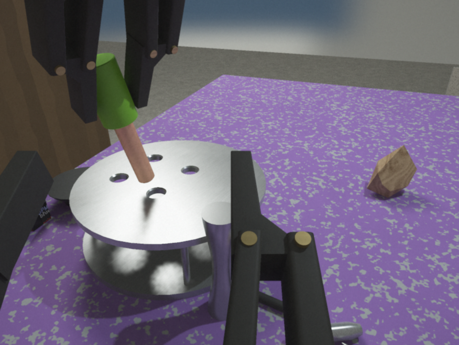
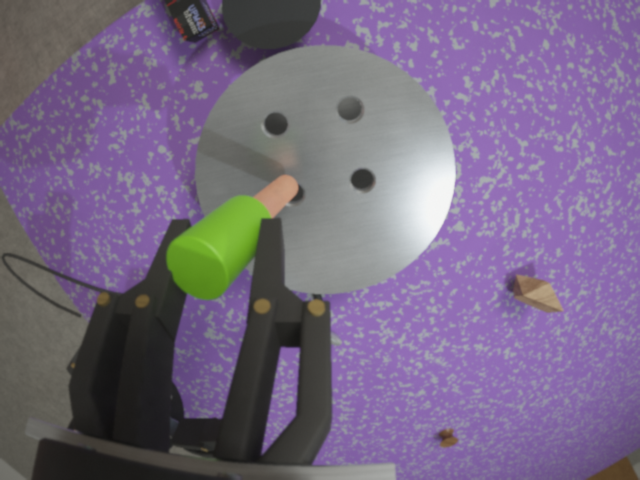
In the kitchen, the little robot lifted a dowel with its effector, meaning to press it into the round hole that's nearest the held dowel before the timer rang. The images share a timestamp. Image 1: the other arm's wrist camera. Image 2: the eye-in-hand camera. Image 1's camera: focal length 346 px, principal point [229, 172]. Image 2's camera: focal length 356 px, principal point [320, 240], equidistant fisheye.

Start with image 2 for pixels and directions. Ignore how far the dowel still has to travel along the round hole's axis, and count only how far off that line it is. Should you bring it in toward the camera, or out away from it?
Out away from it
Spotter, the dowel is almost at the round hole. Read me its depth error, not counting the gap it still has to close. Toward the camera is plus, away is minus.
+7 mm
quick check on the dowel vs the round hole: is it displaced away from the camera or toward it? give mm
toward the camera, 7 mm
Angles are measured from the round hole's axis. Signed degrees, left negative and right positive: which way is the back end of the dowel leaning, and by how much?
-13.6°
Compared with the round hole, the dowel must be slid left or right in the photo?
Right
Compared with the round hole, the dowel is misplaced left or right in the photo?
Left
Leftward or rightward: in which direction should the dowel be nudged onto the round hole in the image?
Rightward
